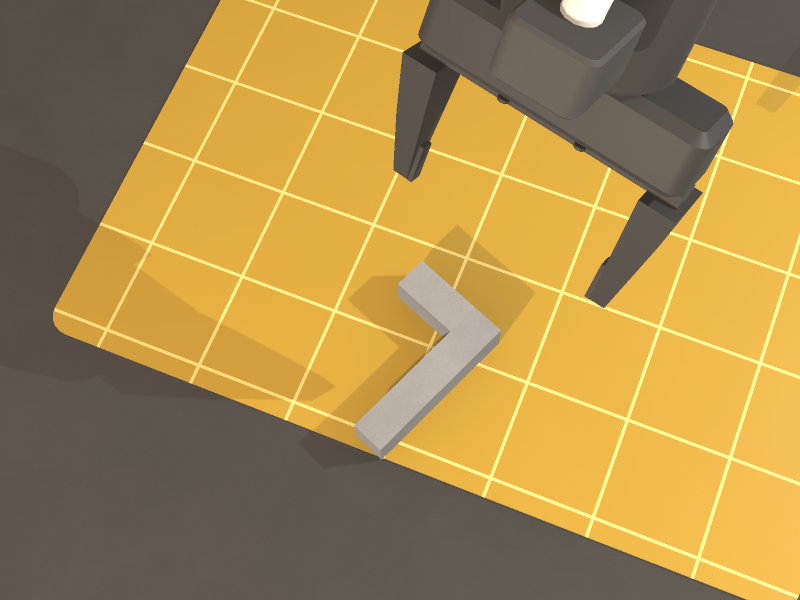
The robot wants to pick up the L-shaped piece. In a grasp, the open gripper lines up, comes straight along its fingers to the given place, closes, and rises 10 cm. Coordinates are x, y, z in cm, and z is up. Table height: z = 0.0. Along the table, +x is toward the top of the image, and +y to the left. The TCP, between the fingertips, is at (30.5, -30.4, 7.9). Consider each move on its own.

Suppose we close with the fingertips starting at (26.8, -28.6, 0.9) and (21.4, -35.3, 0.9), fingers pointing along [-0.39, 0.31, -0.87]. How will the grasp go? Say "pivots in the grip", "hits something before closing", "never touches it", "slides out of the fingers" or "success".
hits something before closing

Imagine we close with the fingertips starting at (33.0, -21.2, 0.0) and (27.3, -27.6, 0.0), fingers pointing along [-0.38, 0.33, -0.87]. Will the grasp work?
No

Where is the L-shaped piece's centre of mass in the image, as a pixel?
(430, 358)
